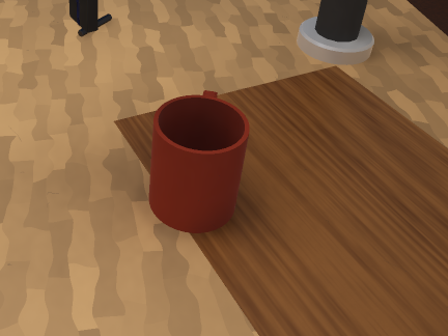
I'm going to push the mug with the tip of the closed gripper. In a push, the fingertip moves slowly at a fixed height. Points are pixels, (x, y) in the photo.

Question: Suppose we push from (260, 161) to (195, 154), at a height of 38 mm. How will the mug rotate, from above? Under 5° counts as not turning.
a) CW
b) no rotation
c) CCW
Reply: c
